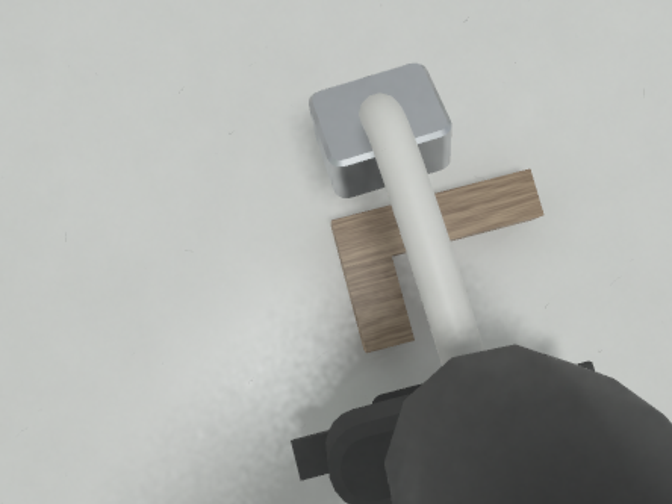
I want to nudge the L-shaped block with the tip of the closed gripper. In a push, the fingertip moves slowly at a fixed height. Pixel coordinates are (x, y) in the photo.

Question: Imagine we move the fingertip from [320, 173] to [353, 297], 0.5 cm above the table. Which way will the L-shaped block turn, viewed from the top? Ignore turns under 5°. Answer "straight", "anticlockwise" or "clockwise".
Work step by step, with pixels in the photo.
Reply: In the photo, it goes mostly down.
The center of mass is at [417, 244].
The push's line passes left of the center of mass.
Pushing down, left of the center of mass, turns it counterclockwise.
Answer: anticlockwise
